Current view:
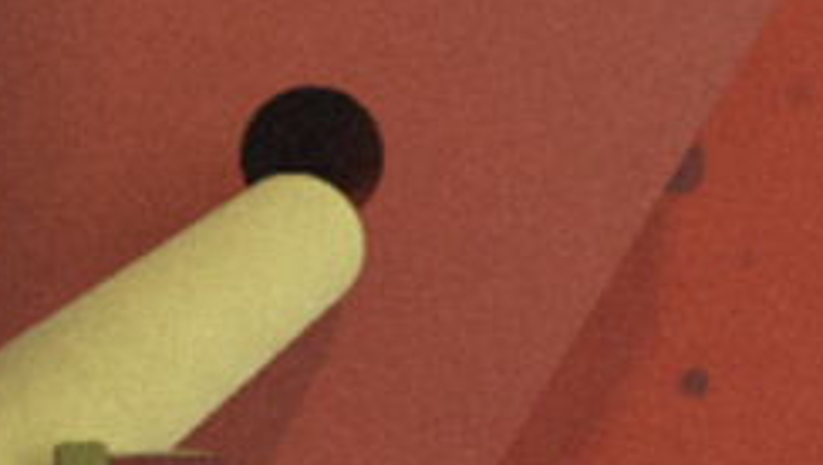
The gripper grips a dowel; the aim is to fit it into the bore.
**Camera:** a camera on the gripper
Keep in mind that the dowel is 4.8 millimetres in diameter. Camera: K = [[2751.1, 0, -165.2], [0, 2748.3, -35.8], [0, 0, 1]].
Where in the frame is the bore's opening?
(312, 156)
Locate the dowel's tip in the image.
(294, 242)
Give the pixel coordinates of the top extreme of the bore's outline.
(312, 84)
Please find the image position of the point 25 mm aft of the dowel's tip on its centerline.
(77, 408)
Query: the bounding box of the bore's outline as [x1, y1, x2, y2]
[239, 85, 384, 227]
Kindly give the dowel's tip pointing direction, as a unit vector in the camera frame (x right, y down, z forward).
[0.38, -0.08, 0.92]
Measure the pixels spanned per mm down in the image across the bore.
27.9
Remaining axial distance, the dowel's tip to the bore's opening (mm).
Hard to tell when looking along the axis: roughly 0 to 4 mm. A look from the side would help.
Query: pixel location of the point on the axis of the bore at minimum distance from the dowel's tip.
(318, 165)
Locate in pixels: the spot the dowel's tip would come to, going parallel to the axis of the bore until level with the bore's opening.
(288, 232)
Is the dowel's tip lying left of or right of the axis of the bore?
Left
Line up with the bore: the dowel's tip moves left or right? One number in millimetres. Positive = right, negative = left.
+0.8
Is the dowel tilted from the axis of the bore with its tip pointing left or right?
Right
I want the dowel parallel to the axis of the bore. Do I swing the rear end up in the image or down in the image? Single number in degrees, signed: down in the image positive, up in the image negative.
-1
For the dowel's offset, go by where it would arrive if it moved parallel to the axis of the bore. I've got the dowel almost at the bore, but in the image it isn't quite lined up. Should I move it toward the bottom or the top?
top
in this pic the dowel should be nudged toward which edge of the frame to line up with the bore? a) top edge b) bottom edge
a
